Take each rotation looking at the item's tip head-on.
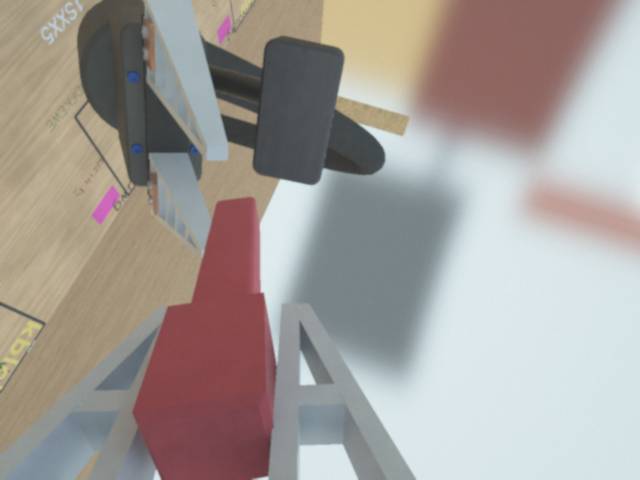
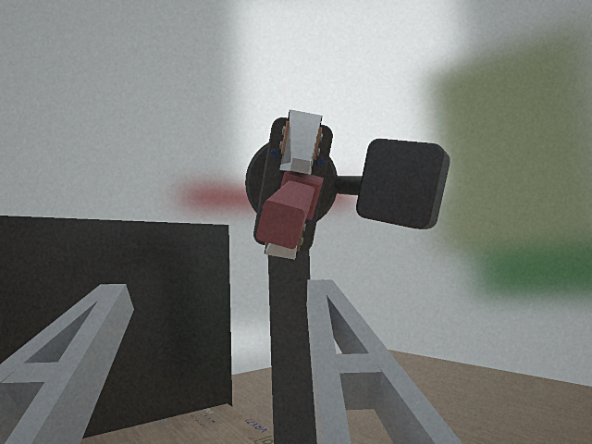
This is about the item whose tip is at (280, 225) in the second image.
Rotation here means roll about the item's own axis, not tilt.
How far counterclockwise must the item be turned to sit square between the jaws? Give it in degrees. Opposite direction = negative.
+5
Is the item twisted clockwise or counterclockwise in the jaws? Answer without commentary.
Clockwise
